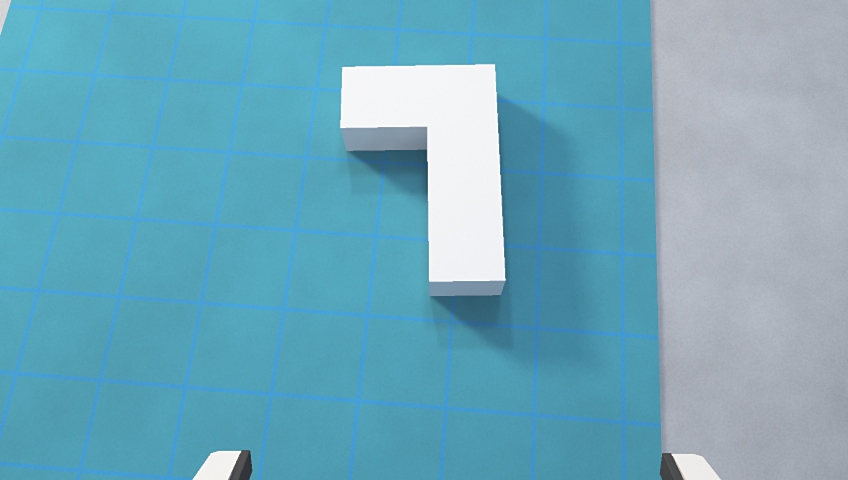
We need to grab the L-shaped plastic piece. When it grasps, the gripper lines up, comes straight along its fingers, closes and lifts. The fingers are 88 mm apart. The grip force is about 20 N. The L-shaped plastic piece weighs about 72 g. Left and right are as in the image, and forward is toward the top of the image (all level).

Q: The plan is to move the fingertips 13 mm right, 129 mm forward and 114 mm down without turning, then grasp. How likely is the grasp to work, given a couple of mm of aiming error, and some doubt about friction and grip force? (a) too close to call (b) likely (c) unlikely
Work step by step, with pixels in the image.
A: Open fingertips: (370, 155) and (580, 155)
Their height above the table: 10 mm
Way in: clear.
The fingers overlap it by 17 mm from their tips.
Width at the pads: 28 mm
Once gripped, the pads press on it head-on.
Weight: about 72 g
Center of mass: (441, 158)
The pads can hold that.
Answer: b
